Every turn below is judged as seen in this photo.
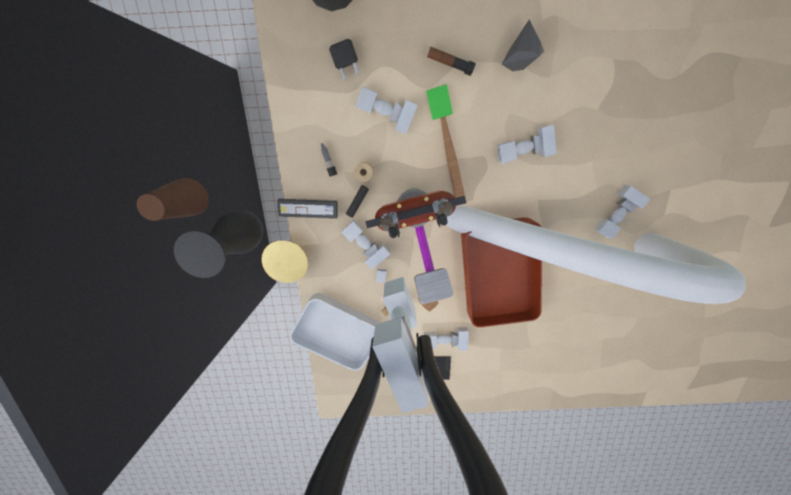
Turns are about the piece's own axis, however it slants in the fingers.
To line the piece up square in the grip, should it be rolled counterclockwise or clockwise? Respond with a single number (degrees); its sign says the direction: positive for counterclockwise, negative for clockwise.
-18
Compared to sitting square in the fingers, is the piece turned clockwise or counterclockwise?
counterclockwise
